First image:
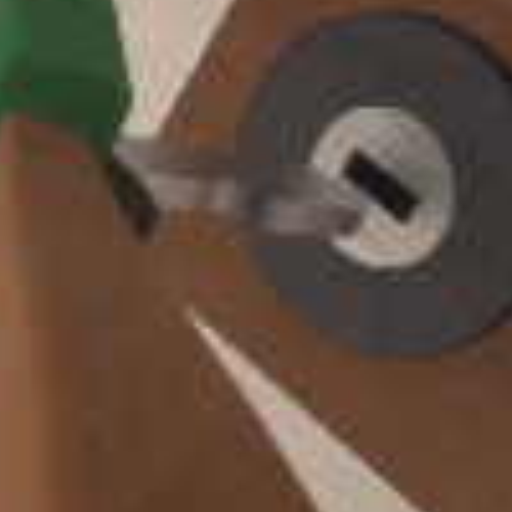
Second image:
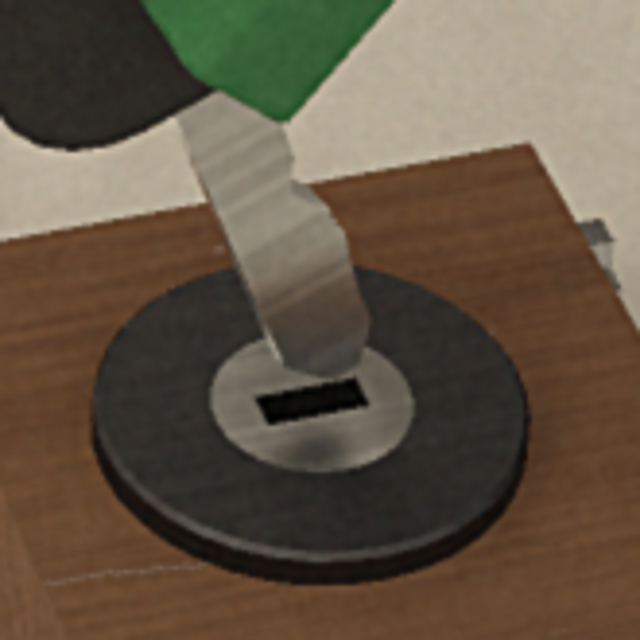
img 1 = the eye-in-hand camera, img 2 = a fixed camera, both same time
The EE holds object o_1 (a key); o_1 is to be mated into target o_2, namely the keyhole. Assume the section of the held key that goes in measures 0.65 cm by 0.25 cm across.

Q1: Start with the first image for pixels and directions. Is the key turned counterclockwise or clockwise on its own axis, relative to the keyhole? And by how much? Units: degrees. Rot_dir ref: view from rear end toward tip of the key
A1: 5° counterclockwise
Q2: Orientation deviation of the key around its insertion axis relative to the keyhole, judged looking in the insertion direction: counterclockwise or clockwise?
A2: counterclockwise
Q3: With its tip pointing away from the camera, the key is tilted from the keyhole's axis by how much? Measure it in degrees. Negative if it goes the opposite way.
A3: -13
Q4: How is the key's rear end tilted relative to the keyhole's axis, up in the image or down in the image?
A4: up
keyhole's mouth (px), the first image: (380, 186)
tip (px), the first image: (360, 209)
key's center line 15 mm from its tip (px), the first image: (213, 185)
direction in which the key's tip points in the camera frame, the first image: [0.81, 0.18, 0.56]
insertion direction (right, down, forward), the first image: [0.62, -0.04, 0.78]
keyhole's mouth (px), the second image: (311, 402)
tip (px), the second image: (336, 361)
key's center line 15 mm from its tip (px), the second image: (267, 197)
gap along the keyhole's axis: 3.9 mm
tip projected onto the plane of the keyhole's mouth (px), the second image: (331, 408)
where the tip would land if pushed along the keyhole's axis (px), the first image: (384, 203)
